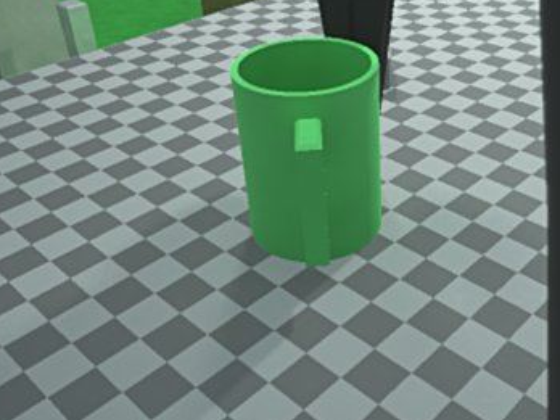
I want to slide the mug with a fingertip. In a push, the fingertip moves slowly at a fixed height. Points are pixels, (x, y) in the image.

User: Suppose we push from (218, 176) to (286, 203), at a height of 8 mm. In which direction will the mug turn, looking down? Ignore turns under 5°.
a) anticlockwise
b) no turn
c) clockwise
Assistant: b
